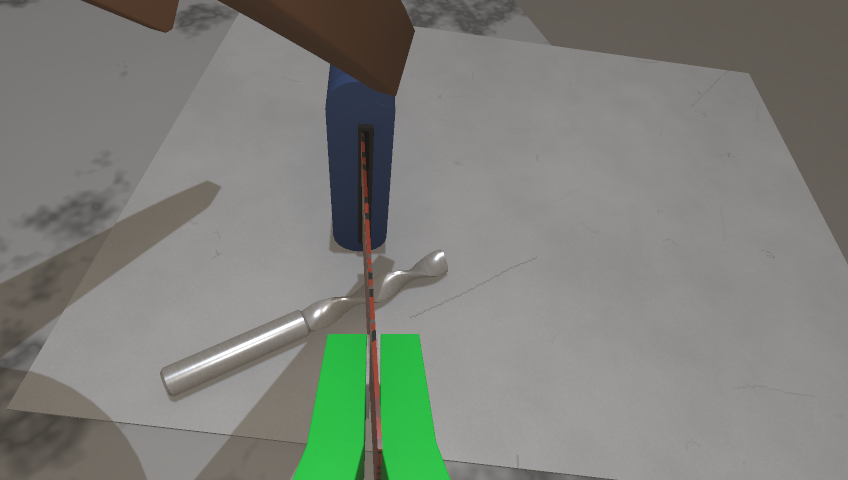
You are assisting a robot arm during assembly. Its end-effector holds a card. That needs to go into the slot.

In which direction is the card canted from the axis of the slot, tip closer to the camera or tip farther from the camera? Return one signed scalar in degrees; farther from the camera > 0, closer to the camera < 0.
-0.2

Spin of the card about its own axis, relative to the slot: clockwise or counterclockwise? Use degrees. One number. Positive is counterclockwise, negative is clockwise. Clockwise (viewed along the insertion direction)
+1.0

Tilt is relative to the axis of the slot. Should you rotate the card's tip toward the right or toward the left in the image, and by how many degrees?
Toward the right, 3.6°

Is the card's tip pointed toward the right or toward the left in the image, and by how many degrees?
Toward the left, 3.6°

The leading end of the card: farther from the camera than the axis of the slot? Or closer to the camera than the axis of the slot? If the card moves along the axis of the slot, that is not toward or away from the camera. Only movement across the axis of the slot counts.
Closer
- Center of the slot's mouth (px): [364, 193]
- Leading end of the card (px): [363, 196]
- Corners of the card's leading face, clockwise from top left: [360, 135], [364, 135], [365, 243], [362, 243]
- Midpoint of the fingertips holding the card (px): [373, 352]
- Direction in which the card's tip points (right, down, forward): [-0.11, -0.80, 0.59]
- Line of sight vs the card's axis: 48.2°
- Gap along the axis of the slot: 8.5 mm
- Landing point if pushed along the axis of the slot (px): [363, 177]
